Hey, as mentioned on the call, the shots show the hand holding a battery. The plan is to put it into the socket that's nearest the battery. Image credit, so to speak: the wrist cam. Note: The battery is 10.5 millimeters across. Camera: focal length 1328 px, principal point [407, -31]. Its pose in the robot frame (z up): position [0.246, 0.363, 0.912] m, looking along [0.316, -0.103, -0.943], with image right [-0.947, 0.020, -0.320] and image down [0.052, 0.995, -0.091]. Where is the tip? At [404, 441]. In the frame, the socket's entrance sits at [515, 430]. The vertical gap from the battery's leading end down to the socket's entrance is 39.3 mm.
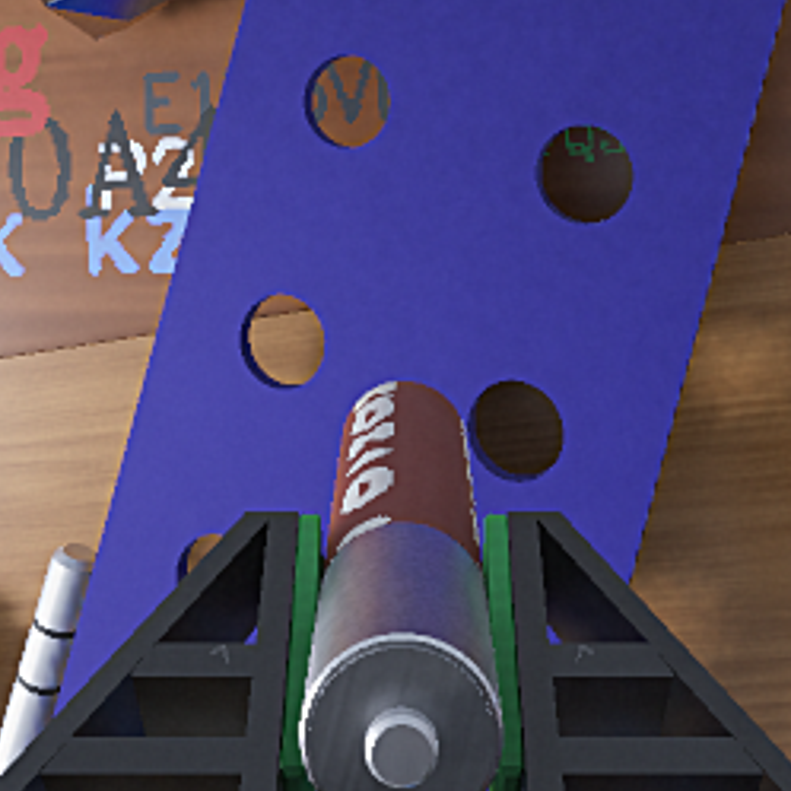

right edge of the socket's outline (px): [563, 434]
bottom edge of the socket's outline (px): [515, 482]
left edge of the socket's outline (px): [467, 427]
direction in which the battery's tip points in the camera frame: [0.00, 0.01, 1.00]
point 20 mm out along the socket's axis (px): [465, 479]
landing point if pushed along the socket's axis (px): [517, 356]
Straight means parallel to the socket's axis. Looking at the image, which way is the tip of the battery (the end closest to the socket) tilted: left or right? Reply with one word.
left
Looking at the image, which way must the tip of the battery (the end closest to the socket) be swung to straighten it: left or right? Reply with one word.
right
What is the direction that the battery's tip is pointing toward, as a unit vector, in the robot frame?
[0.32, -0.09, -0.94]
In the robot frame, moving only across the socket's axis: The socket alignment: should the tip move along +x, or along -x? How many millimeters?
0 mm
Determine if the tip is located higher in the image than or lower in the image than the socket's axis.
higher
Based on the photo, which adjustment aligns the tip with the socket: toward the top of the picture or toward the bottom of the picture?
down
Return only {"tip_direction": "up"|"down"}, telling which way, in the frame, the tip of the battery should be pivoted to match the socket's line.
{"tip_direction": "down"}
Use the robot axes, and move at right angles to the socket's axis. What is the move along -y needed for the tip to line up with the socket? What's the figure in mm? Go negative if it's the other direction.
-8
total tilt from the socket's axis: 19.3°
